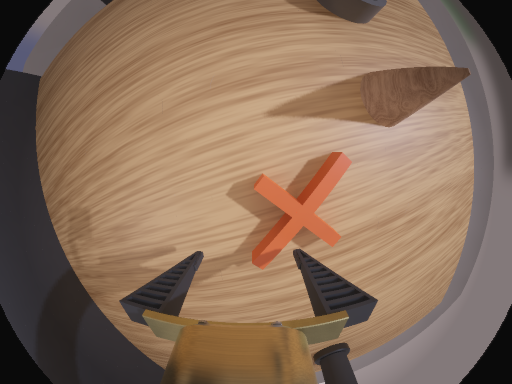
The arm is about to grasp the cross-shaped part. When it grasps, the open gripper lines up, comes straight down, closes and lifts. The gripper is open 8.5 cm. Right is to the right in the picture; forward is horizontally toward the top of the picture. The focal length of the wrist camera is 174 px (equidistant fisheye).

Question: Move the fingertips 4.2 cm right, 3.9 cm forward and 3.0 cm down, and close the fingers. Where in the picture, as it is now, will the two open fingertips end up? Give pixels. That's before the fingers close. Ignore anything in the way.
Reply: (247, 206) and (327, 202)

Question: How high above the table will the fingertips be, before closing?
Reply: 0.7 cm

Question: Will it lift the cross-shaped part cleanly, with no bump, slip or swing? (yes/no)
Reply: yes

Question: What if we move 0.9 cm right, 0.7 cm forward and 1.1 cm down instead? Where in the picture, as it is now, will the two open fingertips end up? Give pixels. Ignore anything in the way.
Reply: (214, 242) and (300, 239)

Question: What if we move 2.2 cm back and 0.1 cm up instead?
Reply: (206, 272) and (291, 270)

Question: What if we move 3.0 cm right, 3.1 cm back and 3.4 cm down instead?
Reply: (238, 261) and (309, 257)

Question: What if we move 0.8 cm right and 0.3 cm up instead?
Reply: (210, 256) and (301, 253)

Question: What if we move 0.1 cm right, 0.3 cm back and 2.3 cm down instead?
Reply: (209, 245) and (289, 243)

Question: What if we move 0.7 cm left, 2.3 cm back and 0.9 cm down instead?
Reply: (202, 267) and (283, 266)

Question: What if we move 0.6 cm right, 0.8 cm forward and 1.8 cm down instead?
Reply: (212, 238) and (295, 236)
